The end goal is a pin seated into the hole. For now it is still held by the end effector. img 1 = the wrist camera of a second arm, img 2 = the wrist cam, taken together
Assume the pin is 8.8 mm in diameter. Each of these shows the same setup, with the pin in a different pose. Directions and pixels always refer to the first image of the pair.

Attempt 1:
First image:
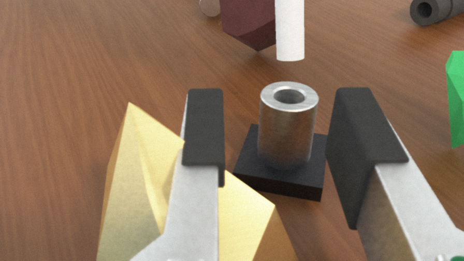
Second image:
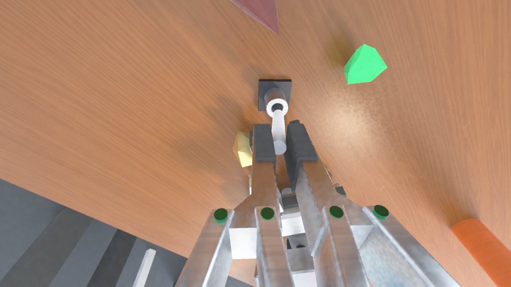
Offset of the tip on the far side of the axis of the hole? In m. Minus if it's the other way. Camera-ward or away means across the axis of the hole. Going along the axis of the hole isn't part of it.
0.0014
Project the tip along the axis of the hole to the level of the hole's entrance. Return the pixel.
(287, 92)
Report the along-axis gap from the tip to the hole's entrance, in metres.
0.0128 m

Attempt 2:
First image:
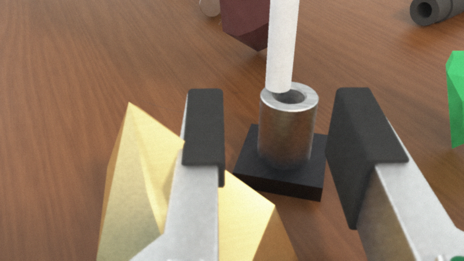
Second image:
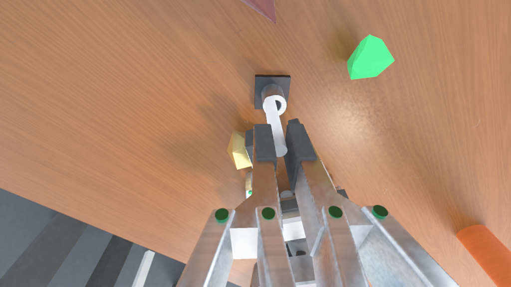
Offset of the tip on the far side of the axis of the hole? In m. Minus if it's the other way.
0.0049
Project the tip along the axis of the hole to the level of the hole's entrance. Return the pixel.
(277, 86)
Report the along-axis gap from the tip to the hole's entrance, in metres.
0.0001 m
